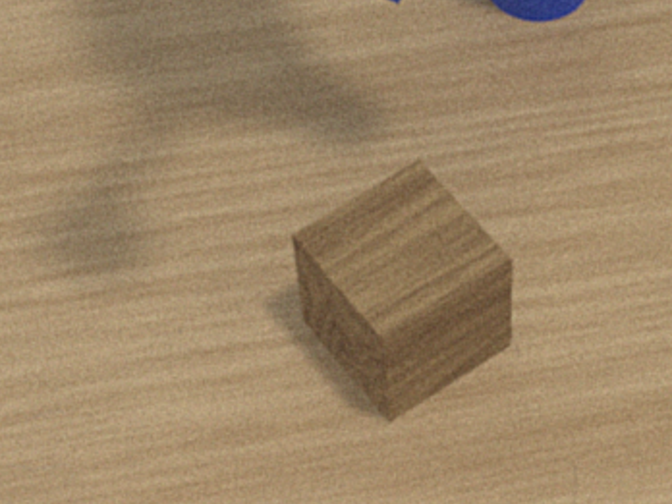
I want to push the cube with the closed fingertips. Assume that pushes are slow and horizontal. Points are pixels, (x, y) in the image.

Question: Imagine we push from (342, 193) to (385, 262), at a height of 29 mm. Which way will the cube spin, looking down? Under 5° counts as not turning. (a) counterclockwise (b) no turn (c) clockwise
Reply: b
